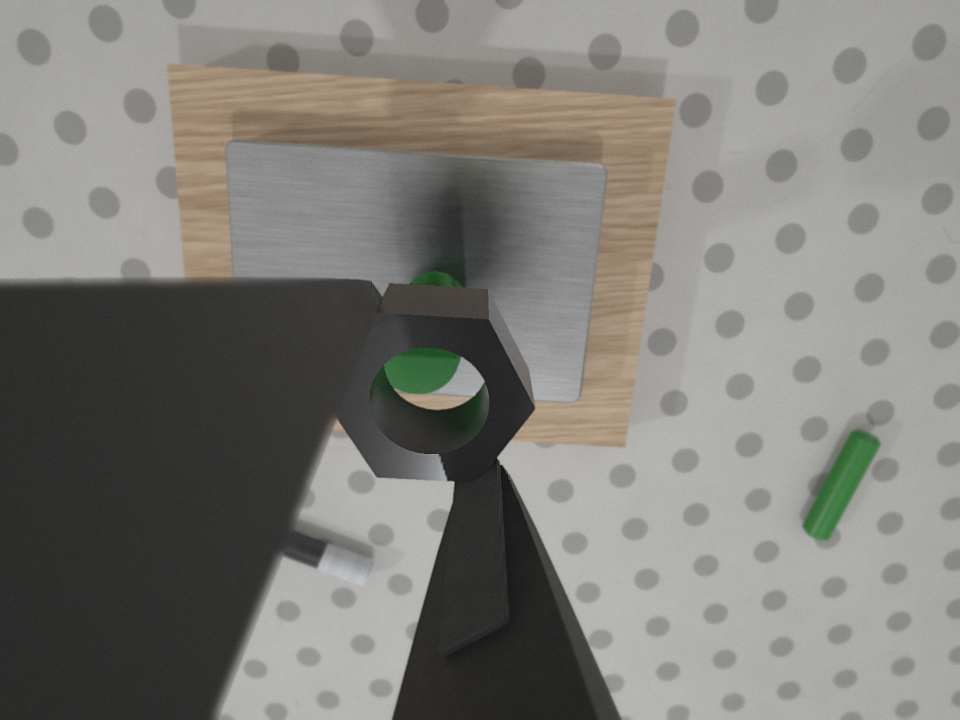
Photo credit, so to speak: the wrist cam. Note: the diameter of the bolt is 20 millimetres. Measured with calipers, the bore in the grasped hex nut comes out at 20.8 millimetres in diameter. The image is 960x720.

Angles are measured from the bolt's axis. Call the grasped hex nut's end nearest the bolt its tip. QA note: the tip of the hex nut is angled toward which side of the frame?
Left
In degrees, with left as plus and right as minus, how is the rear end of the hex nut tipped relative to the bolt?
-2°
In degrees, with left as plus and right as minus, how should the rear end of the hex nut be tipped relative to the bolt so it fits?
+2°
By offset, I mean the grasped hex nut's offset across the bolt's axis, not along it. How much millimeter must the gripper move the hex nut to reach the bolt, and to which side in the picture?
4 mm to the left
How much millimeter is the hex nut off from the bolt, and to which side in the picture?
4 mm to the right
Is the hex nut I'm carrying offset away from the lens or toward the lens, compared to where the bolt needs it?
It's offset toward the lens.
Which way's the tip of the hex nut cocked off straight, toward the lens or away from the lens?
Toward
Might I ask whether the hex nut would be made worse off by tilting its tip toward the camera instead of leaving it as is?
Yes
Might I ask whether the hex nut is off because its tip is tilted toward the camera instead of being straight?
Yes
